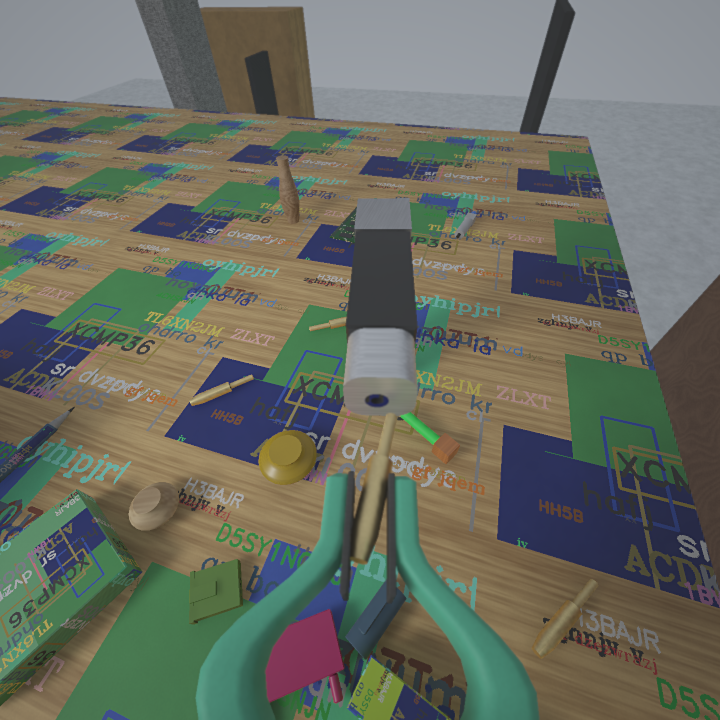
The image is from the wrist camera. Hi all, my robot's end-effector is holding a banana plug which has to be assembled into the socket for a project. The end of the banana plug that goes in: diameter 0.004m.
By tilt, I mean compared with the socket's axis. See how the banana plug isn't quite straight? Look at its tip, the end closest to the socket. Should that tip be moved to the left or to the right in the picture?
Left

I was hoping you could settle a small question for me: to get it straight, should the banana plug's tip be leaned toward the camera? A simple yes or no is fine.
Yes

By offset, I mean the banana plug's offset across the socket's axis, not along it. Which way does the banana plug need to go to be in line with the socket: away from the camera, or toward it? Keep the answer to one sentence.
It needs to go toward the camera.

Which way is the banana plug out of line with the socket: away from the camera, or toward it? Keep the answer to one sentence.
It is out of line away from the camera.

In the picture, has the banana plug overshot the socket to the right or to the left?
It has overshot to the right.
